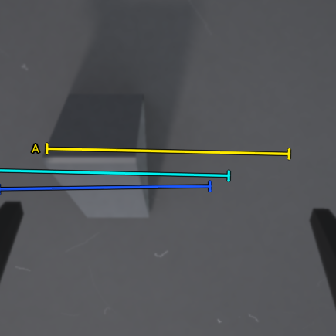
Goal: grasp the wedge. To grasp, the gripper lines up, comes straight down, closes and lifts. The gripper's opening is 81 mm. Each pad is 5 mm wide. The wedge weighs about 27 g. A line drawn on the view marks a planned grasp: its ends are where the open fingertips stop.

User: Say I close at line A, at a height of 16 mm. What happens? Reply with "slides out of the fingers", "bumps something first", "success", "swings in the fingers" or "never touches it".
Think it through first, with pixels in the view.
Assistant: Open fingertips: (46, 148) and (289, 153)
Way in: clear.
The fingers overlap it by 16 mm from their tips.
Width at the pads: 28 mm
Once gripped, the pads press on it about 10° from head-on.
Weight: about 27 g
Center of mass: (106, 162), 8 mm horizontally from the middle of where it's gripped
The pads can hold that.
Answer: success
